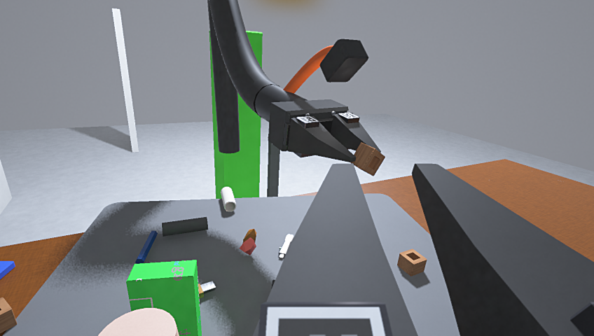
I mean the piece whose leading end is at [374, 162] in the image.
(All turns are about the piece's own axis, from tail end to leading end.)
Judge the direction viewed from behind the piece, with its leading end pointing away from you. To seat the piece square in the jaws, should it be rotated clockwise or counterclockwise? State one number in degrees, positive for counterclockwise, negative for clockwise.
-31.8
